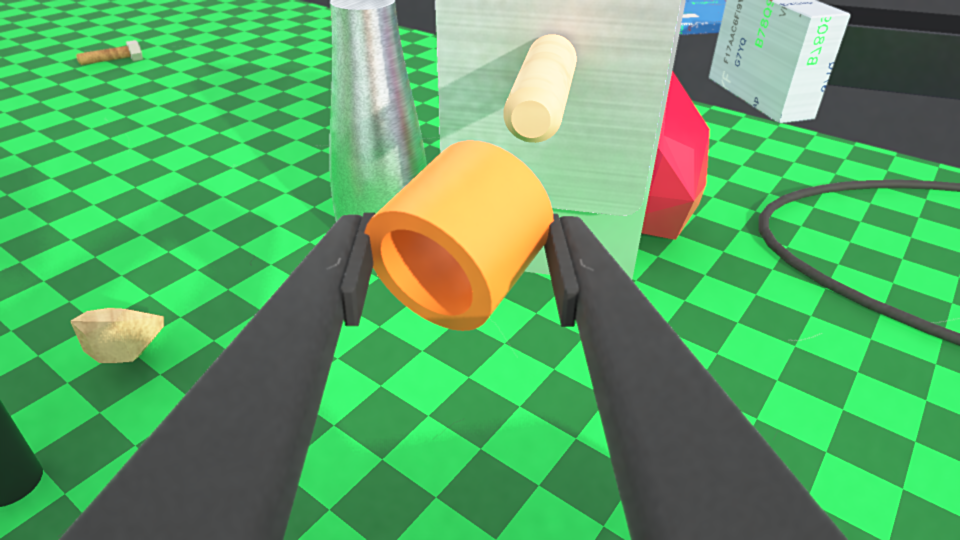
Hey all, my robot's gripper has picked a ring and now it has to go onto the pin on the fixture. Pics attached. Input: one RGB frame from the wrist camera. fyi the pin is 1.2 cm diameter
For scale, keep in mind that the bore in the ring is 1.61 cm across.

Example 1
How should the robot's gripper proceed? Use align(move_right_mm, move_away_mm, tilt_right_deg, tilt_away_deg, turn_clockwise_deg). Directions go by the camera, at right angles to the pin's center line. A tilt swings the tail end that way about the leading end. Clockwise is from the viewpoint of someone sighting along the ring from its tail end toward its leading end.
align(1.6, -0.8, 16, -14, 0)
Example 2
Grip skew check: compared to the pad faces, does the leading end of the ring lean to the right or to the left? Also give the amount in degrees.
Right, 32°
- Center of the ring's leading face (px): (492, 200)
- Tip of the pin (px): (530, 119)
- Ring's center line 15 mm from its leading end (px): (441, 256)
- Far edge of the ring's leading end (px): (482, 243)
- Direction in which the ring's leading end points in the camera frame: [0.52, -0.63, 0.58]
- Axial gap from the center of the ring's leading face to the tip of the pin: 0.0317 m
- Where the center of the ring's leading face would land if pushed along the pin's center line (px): (522, 120)
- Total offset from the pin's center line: 0.0018 m
